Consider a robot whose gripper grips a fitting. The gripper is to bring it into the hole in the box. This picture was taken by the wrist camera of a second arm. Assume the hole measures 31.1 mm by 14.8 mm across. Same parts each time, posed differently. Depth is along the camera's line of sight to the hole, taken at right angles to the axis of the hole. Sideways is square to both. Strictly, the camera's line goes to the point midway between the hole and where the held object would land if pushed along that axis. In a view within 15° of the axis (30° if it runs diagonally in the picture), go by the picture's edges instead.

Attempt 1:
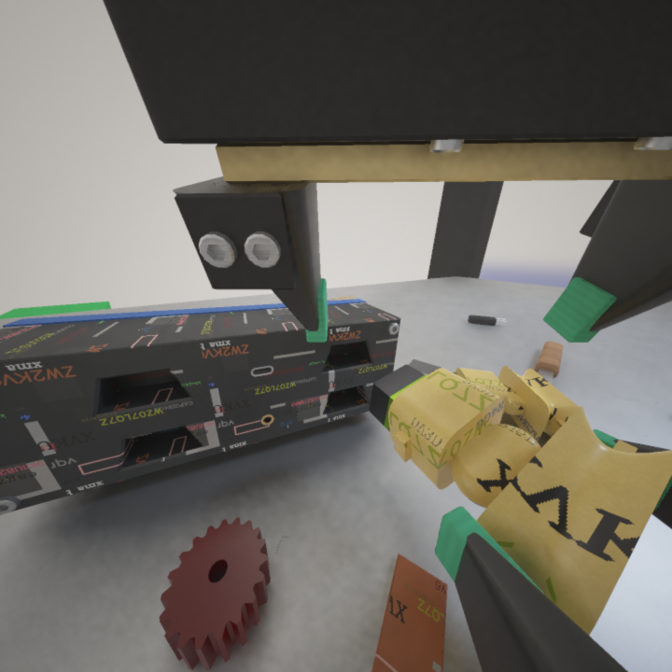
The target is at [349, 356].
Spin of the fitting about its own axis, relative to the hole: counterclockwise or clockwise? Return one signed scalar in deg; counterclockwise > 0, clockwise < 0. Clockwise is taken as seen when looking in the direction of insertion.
14

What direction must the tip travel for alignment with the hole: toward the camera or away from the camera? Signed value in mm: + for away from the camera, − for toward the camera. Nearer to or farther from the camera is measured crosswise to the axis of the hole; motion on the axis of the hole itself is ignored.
-11

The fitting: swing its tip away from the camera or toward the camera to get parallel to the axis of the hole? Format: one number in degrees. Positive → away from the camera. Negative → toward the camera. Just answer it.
4

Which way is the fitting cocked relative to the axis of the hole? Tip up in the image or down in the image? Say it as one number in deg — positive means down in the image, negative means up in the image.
4
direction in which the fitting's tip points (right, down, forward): [-0.49, -0.33, 0.81]

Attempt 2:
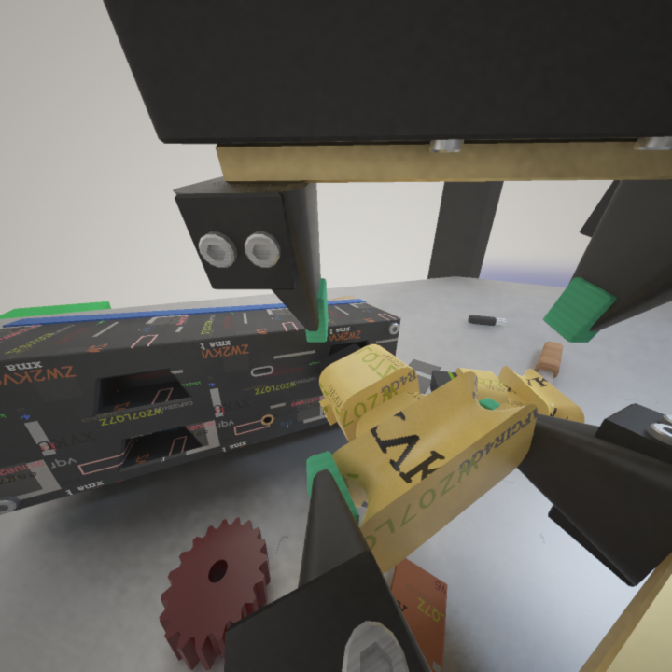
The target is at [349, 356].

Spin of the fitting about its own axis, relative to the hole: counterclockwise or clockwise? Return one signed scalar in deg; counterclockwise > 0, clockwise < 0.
19

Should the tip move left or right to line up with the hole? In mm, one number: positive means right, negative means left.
5

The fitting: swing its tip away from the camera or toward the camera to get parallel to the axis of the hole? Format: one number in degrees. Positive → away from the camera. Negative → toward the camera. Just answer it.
0

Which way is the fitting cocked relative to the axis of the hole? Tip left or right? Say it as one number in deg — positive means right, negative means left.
0
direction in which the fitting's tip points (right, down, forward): [-0.39, -0.35, 0.85]

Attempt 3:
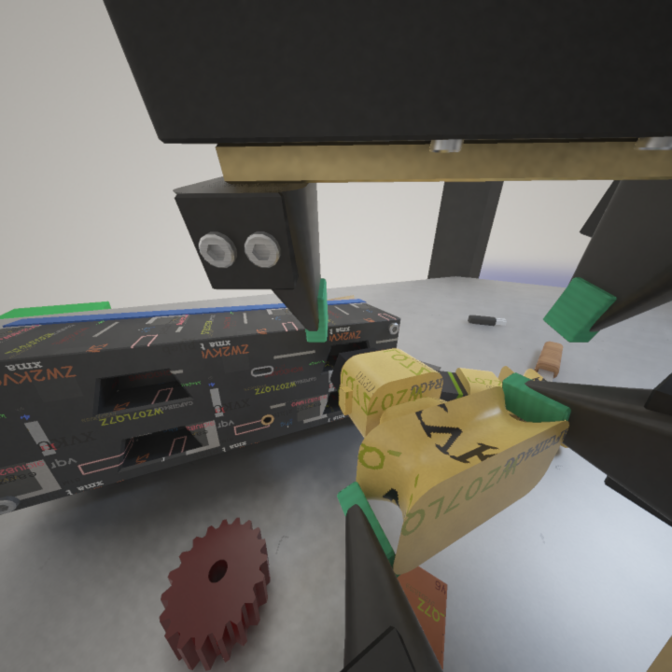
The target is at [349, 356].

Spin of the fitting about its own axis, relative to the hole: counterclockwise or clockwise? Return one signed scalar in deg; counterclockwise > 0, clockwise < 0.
0

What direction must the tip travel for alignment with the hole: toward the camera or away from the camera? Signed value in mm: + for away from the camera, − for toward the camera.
0

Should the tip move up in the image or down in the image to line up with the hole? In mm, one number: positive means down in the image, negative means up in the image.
0

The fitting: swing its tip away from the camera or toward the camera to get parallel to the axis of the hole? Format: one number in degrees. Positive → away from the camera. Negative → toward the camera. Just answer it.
0

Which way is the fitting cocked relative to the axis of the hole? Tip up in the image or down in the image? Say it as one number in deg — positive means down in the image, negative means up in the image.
0
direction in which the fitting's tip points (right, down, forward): [-0.39, -0.34, 0.85]

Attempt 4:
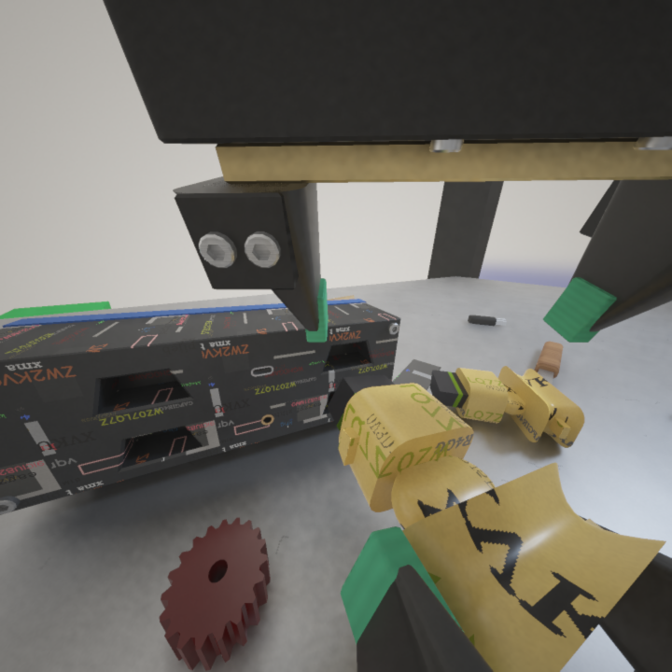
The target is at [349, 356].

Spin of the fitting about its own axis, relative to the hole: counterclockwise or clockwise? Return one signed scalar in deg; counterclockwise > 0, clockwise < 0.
-8

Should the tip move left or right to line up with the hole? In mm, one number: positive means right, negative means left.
7

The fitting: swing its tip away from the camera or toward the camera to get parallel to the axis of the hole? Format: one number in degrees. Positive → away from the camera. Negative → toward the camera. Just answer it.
1

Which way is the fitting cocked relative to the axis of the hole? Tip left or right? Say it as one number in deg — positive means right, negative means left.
2
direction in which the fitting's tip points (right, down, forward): [-0.37, -0.38, 0.85]

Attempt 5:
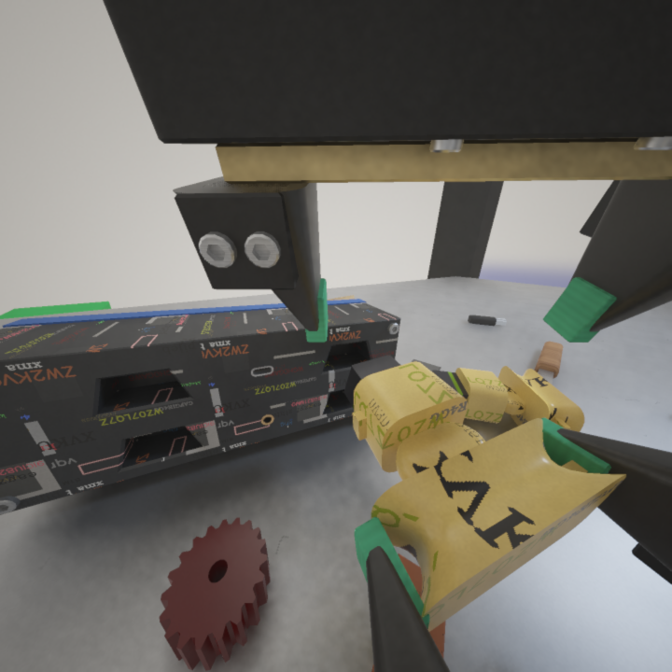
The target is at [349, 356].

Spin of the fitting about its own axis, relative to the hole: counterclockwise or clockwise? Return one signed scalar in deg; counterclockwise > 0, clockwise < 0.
8

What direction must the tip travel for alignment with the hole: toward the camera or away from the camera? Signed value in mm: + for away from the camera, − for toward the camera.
-3

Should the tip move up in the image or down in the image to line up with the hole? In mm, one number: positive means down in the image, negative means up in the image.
2

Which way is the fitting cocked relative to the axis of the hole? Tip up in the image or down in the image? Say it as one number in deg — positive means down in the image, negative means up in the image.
-5
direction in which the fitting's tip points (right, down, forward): [-0.34, -0.43, 0.84]

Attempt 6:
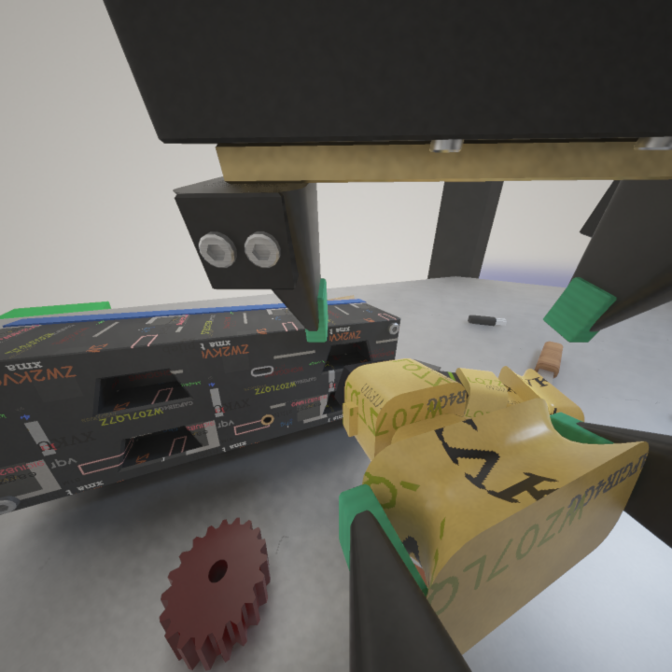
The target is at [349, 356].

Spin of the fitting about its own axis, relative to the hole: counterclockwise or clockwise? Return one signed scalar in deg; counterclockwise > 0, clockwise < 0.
0

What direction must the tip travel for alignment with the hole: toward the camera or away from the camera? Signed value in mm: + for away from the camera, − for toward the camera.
2

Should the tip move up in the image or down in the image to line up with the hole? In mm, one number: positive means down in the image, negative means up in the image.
-2

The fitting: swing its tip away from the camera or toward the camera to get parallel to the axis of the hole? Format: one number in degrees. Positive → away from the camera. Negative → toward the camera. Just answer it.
-6

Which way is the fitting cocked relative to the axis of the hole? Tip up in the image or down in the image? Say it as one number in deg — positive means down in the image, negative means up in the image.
3
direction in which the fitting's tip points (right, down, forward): [-0.35, -0.24, 0.90]

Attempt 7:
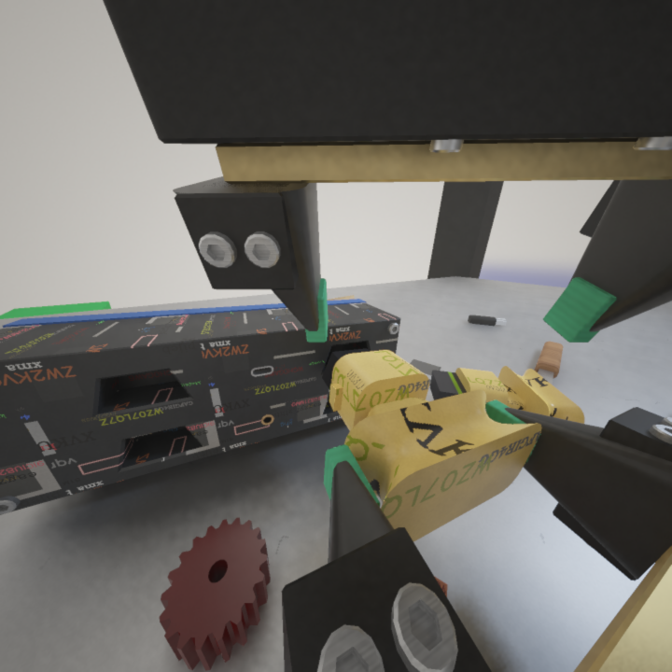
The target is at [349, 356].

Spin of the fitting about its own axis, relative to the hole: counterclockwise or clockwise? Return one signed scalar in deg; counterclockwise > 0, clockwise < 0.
-3

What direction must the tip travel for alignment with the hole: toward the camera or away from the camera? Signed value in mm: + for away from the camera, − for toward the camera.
1

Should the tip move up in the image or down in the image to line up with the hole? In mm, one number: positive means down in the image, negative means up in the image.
-3

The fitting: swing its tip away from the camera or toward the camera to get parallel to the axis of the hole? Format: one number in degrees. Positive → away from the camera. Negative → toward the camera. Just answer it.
1

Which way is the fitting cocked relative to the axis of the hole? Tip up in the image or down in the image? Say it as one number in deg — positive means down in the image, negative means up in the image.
0
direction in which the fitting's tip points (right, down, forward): [-0.39, -0.36, 0.85]
